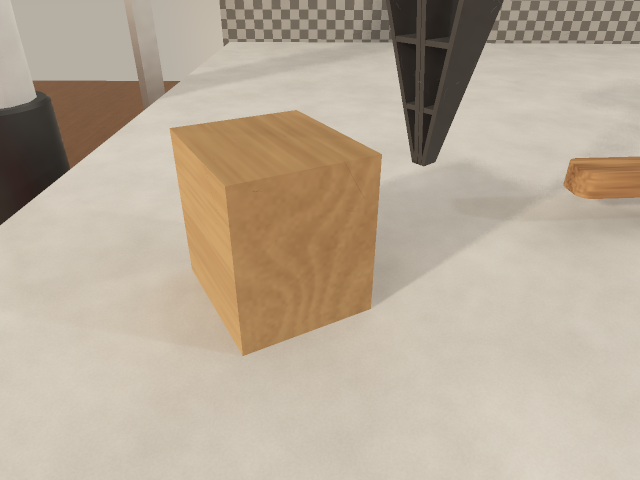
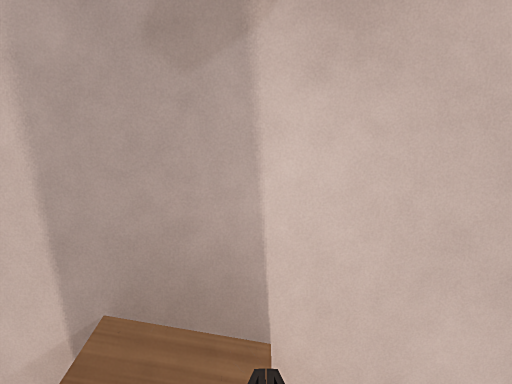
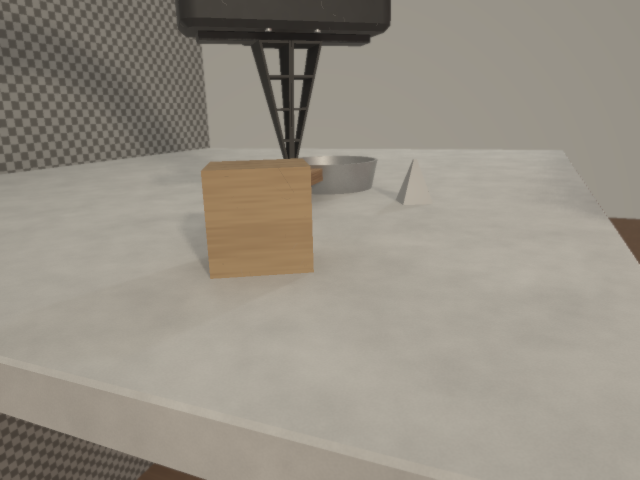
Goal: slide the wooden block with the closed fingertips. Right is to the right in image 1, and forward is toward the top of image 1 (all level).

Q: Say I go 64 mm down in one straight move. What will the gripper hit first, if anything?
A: The table
